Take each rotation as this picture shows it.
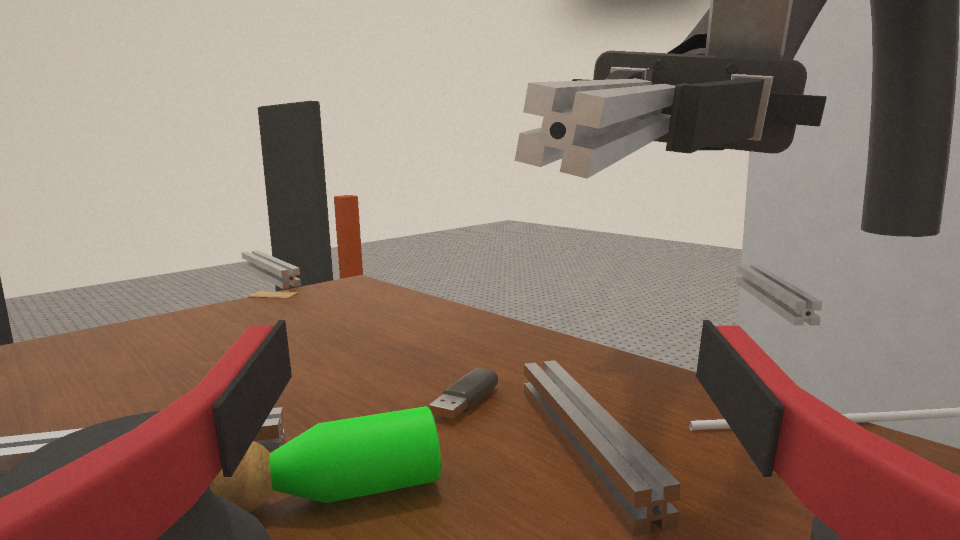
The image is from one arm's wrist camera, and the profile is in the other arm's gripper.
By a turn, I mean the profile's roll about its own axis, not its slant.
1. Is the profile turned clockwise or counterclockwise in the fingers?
clockwise

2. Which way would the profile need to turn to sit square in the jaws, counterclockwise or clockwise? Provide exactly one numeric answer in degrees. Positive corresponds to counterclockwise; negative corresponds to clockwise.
6.2
